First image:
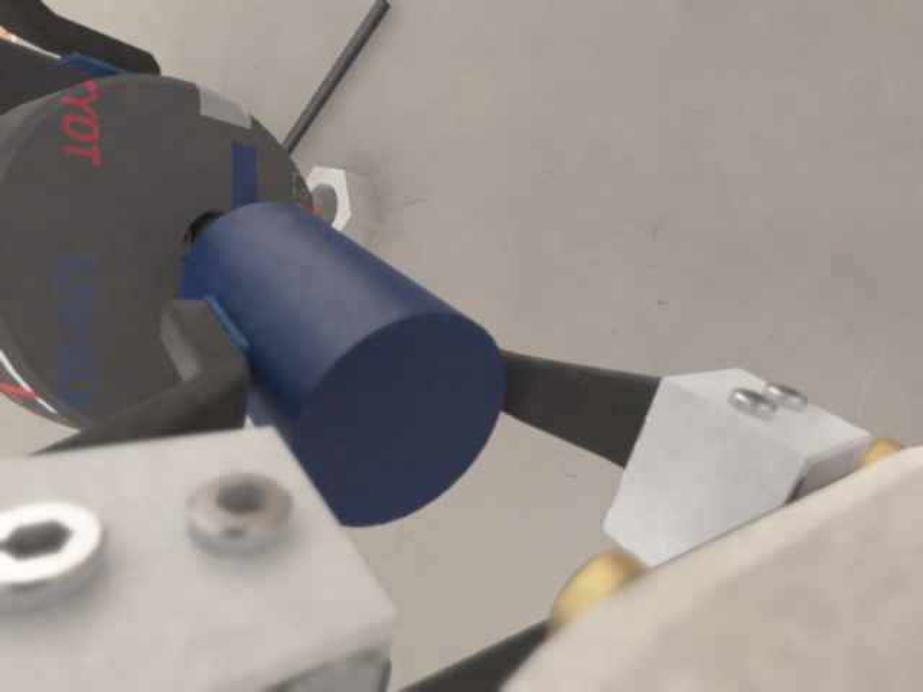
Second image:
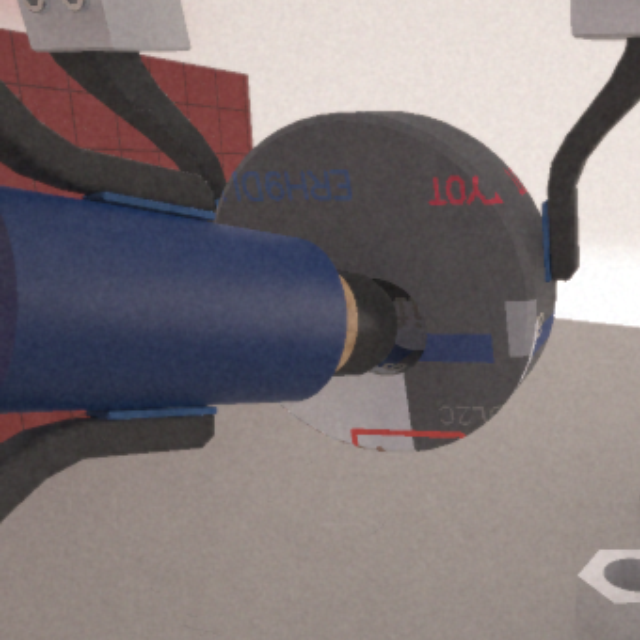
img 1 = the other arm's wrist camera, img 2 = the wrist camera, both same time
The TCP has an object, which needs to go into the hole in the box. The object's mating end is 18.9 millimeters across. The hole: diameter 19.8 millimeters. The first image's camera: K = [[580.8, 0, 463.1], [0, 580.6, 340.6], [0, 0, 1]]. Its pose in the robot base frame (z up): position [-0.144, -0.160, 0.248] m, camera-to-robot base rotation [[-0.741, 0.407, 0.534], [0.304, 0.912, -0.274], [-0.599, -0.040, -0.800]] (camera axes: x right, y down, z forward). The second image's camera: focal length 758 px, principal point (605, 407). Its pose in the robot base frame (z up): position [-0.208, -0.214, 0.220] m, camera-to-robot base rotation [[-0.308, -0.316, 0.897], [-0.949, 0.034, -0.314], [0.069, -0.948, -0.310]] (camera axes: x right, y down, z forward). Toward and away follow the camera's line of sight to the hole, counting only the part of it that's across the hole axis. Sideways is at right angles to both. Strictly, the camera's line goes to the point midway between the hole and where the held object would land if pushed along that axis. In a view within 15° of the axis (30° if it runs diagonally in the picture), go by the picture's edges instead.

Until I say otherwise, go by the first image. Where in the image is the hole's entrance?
(228, 260)
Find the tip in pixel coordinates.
(238, 252)
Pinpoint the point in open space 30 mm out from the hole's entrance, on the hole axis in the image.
(340, 257)
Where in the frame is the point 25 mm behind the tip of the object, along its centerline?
(288, 303)
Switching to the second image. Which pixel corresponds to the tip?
(368, 325)
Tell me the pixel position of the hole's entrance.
(379, 328)
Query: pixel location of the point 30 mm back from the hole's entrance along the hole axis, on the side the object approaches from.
(296, 379)
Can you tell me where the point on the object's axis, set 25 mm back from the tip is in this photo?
(246, 317)
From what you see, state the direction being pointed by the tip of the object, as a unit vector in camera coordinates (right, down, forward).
[0.50, -0.04, 0.86]
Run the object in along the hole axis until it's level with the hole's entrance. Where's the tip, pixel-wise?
(382, 316)
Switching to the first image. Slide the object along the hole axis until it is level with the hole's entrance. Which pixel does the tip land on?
(218, 253)
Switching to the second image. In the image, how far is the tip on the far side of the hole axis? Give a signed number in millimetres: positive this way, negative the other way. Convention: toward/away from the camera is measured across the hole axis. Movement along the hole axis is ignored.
-2.1
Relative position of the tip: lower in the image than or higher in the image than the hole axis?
higher
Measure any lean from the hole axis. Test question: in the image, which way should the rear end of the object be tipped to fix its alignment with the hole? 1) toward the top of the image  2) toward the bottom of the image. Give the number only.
2
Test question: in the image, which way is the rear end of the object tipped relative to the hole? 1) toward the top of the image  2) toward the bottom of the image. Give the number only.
1
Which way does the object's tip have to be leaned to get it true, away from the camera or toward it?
Away
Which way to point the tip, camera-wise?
Away from the camera.
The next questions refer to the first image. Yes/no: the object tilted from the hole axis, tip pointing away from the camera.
yes
